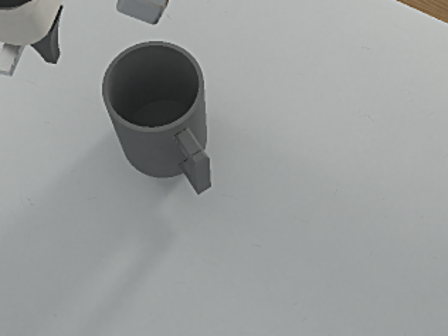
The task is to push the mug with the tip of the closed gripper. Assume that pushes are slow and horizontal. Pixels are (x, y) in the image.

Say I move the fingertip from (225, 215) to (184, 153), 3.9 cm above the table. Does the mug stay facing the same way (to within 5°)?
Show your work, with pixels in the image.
In the image, it goes mostly up.
The center of mass is at (164, 122).
The push's line passes through the center of mass.
Pushing up, through the center of mass, slides it with almost no turn.
Answer: Yes
